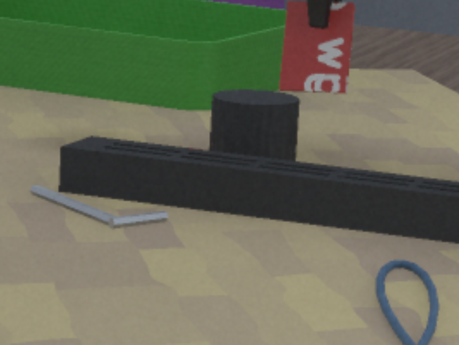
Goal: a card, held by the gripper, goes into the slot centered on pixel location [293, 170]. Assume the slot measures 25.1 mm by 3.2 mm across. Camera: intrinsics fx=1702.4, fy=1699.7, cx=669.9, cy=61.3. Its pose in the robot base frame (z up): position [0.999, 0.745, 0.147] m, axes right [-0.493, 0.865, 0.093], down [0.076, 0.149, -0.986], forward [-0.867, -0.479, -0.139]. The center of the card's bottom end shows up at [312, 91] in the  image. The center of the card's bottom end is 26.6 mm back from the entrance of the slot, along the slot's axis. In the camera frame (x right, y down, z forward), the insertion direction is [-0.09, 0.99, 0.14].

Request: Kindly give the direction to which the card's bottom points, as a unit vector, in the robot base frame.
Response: [0.25, 0.18, -0.95]
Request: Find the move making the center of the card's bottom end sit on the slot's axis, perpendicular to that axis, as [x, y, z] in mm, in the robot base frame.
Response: [8.8, 1.3, 0.0]
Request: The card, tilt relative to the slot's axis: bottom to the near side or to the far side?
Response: Near side
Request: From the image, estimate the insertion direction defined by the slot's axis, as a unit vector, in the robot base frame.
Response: [0.00, 0.00, -1.00]
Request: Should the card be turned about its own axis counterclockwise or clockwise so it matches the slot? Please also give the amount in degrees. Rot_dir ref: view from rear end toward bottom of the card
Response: 0°
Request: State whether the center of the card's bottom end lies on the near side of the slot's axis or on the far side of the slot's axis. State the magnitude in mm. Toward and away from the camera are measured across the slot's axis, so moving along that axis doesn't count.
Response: Unclear from this view: somewhere between 2.0 mm to the near side and 10.0 mm to the far side. I'd look again from closer, or from another side.
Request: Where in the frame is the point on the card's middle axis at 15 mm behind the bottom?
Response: [317, 49]
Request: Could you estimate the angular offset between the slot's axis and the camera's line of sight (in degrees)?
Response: 77
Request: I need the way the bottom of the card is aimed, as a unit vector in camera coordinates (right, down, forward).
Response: [-0.06, 0.98, -0.17]
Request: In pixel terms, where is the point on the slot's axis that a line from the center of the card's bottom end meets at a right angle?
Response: [298, 94]
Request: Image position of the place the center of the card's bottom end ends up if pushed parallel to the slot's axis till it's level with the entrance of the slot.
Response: [308, 166]
